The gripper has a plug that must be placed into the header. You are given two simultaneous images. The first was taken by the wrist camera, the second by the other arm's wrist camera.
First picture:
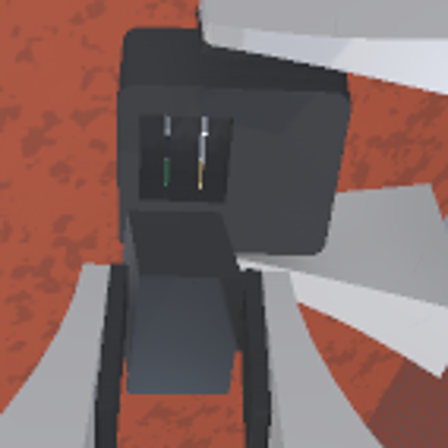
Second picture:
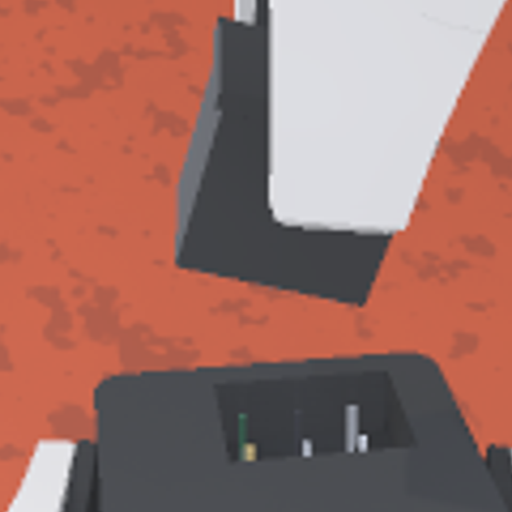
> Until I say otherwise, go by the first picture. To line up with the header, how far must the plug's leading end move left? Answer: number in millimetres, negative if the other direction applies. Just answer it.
-2

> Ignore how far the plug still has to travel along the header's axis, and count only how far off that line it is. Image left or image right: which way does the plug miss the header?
Image left
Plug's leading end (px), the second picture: (267, 247)
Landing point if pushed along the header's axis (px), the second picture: (268, 406)

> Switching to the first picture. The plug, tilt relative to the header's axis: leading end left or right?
Left

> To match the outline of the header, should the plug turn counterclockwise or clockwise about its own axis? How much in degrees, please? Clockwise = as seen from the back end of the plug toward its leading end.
Counterclockwise, 5°

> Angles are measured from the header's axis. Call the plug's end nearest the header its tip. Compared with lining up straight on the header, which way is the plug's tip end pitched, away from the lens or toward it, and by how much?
Away from the lens, 15°

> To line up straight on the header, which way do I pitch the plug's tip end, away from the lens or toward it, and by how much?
Toward the lens, 15°
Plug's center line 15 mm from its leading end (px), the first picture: (181, 318)
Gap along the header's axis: 19 mm
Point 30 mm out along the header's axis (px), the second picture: (315, 149)
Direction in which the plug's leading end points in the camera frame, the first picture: [-0.12, -0.47, 0.87]
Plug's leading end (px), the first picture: (168, 262)

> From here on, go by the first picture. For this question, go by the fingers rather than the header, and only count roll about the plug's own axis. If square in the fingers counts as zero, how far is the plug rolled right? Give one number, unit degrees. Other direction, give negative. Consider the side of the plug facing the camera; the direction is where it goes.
4
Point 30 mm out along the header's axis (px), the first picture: (180, 299)
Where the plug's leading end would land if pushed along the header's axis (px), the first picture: (171, 179)
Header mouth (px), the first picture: (184, 160)

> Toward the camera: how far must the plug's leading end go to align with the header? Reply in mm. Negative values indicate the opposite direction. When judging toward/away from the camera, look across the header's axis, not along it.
4
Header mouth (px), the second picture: (312, 413)

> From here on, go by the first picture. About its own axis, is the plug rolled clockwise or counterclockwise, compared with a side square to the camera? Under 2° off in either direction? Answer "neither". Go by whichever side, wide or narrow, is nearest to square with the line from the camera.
Clockwise

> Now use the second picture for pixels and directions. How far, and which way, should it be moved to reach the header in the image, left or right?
5 mm right

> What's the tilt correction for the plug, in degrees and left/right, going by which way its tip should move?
16° right

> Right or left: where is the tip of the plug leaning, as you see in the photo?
left

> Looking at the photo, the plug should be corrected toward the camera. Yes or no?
Yes
